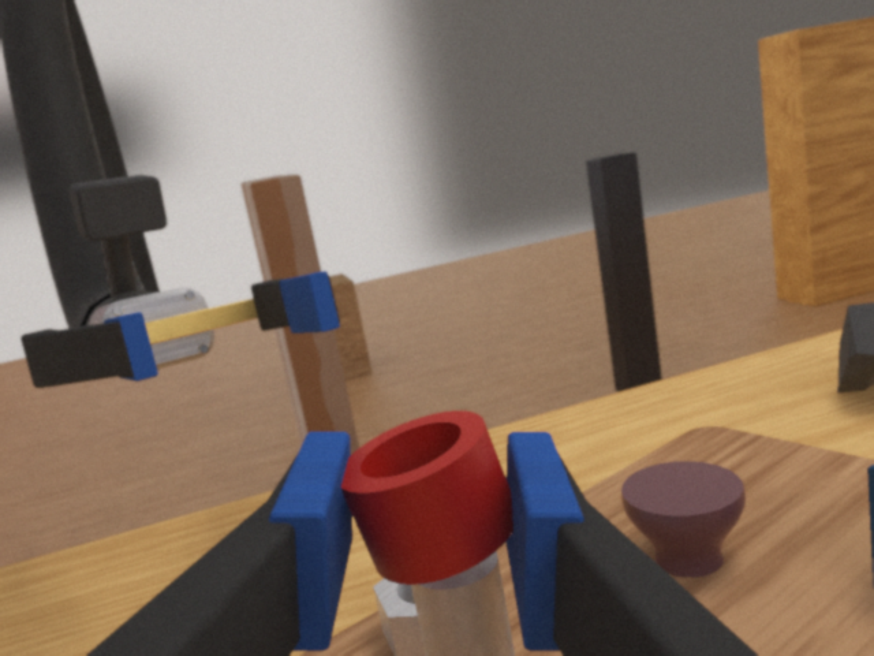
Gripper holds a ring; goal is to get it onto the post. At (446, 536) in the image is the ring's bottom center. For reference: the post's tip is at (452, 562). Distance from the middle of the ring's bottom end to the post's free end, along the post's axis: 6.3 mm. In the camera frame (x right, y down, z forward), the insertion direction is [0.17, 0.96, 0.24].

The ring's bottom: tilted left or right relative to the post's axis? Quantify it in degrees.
right, 10.4°
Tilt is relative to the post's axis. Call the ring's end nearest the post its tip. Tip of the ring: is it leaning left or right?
Right.
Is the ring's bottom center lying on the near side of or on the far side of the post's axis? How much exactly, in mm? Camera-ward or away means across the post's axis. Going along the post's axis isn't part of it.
near side, 1.9 mm
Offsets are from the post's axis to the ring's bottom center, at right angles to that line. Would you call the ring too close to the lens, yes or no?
Yes
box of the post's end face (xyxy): [408, 539, 497, 589]
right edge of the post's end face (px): (497, 553)
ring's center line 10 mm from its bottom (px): (425, 485)
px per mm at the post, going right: 5.7
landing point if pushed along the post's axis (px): (452, 569)
